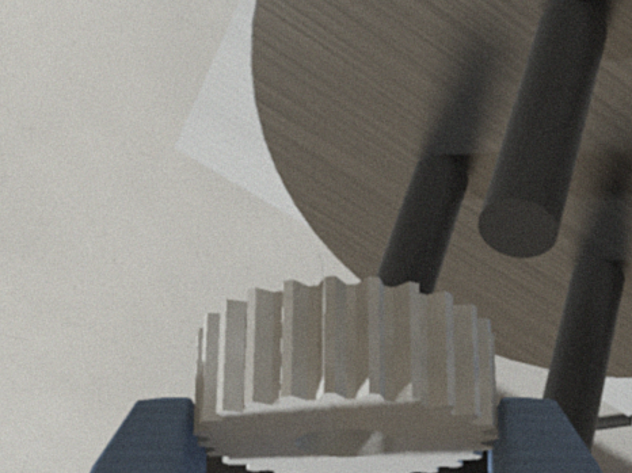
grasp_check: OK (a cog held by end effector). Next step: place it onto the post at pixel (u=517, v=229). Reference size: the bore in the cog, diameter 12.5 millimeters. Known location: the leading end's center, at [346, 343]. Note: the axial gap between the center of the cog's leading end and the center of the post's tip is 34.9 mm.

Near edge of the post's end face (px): [529, 201]
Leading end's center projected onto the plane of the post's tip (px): [415, 153]
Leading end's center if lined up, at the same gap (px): [465, 418]

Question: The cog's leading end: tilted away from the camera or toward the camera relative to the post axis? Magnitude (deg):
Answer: Toward, 12°

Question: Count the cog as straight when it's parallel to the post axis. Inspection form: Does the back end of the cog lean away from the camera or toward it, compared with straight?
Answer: The back end leans 12° away from the camera.

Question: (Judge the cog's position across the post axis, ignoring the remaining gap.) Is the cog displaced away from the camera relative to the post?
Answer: No

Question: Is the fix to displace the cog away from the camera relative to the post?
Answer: Yes

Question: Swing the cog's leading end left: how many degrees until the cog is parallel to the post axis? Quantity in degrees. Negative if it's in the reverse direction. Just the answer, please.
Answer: -17

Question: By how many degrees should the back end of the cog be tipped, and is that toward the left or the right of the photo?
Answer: 17°, toward the left.
